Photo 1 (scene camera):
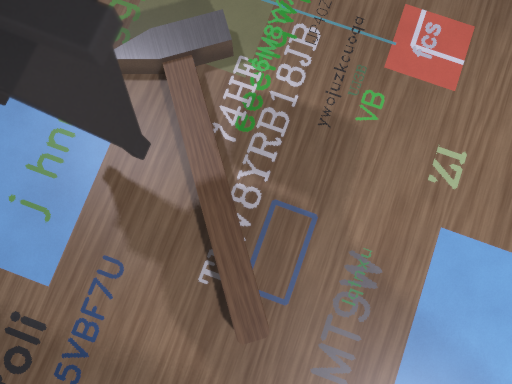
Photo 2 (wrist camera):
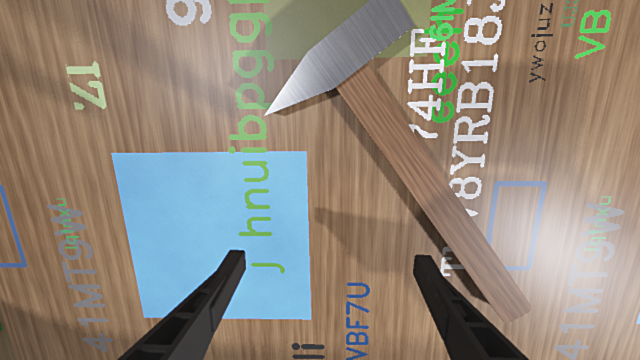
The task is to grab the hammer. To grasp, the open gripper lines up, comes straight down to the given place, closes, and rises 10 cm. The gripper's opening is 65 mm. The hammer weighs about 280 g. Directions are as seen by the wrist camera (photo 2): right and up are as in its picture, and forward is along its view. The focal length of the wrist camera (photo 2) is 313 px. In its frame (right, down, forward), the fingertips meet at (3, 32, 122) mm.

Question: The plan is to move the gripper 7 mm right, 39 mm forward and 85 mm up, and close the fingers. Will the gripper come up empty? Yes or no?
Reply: No

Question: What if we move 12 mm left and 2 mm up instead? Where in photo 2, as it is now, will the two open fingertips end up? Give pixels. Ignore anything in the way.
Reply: (215, 255) and (381, 260)

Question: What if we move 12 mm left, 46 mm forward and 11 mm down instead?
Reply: (243, 257) and (364, 261)

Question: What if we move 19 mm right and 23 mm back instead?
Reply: (287, 277) and (495, 283)
